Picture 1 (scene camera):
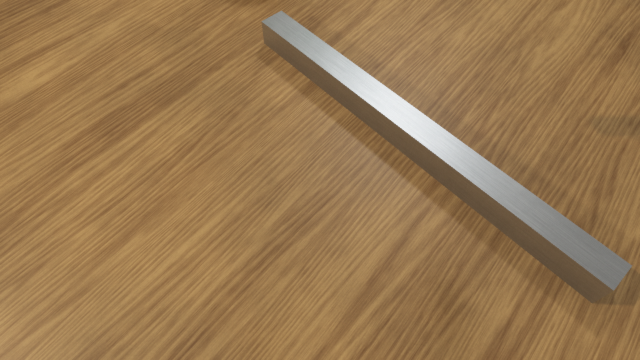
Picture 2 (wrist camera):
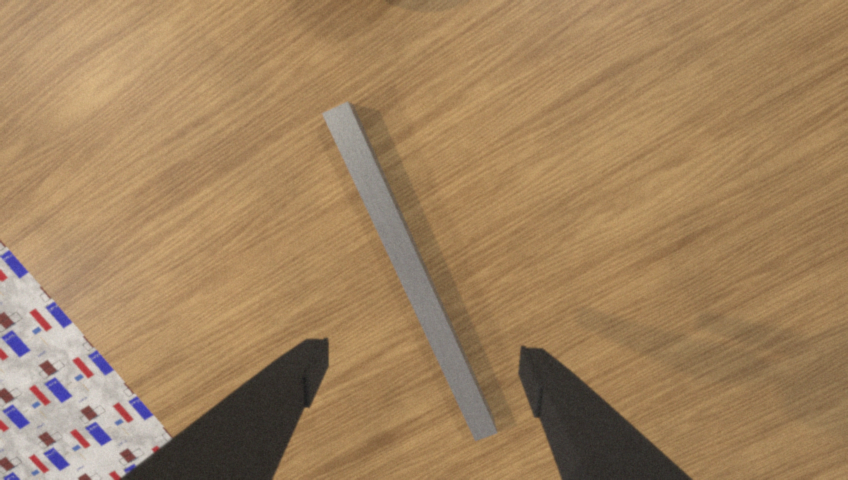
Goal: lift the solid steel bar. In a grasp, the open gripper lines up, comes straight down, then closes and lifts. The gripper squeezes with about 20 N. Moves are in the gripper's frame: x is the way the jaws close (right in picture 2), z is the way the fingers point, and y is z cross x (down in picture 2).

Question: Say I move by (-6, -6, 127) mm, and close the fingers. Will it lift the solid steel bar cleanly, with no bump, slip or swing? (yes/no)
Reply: no

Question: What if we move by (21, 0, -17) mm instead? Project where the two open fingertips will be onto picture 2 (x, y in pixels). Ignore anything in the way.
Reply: (382, 381) and (597, 390)

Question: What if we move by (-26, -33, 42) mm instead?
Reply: (292, 233) and (447, 239)

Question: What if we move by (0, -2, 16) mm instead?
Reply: (338, 327) and (511, 335)

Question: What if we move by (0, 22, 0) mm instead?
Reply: (330, 404) and (513, 412)

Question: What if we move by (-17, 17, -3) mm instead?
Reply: (281, 396) and (469, 404)

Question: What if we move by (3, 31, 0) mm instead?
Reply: (338, 427) and (519, 435)

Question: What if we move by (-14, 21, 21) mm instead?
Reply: (307, 371) and (470, 377)

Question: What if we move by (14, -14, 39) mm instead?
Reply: (381, 280) and (536, 286)
